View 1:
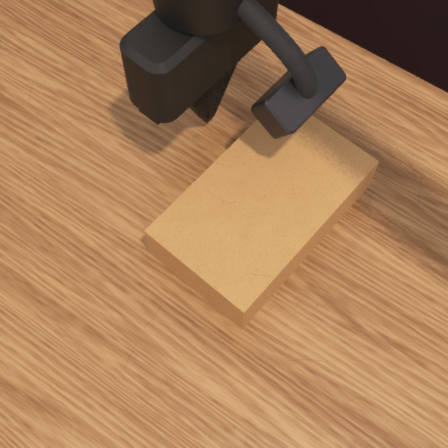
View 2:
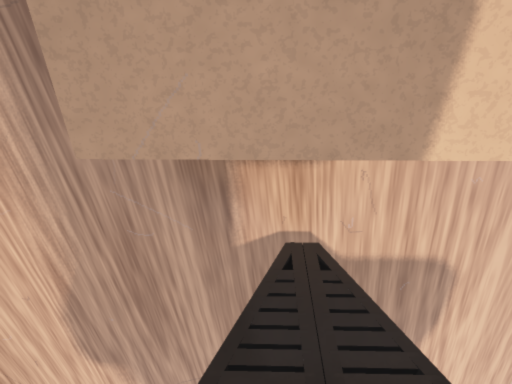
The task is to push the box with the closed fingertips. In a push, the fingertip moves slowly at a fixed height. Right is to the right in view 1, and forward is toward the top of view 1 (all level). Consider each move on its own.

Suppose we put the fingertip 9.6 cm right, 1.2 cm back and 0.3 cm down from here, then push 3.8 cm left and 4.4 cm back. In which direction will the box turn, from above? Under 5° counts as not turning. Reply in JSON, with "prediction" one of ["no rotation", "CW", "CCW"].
{"prediction": "no rotation"}

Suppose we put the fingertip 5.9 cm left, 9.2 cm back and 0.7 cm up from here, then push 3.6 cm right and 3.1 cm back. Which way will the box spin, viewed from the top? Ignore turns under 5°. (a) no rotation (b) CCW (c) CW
b

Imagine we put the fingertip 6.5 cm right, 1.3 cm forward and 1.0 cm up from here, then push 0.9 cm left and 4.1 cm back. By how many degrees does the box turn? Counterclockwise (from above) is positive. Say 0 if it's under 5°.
0

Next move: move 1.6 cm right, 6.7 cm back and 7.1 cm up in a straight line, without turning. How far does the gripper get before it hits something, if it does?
All the way

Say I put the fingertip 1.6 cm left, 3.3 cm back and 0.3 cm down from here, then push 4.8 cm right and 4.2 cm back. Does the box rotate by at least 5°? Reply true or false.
false

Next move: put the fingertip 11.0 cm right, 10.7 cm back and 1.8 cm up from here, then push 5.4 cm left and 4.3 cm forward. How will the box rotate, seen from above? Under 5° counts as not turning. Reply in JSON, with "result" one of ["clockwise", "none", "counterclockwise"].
{"result": "counterclockwise"}

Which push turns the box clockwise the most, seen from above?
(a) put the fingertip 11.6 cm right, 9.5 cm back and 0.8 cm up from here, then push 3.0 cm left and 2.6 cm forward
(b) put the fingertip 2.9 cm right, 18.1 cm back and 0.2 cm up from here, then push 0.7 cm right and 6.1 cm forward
(b)

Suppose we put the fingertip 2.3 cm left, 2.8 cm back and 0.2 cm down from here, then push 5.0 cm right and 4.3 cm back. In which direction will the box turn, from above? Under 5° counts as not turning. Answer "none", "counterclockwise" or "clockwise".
none

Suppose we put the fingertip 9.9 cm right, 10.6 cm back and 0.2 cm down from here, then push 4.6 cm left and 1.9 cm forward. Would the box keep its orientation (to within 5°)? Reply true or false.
true

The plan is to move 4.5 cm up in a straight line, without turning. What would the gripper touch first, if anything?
Nothing

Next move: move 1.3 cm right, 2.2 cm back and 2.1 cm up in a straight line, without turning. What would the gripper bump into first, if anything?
Nothing

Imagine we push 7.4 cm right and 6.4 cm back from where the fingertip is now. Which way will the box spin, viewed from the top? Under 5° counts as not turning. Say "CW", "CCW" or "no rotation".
CW

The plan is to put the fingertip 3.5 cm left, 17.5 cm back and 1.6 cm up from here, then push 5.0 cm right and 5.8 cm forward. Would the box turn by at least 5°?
No.

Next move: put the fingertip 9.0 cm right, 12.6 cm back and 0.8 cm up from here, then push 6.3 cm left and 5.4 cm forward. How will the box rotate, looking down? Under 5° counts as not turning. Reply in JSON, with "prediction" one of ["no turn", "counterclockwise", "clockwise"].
{"prediction": "no turn"}
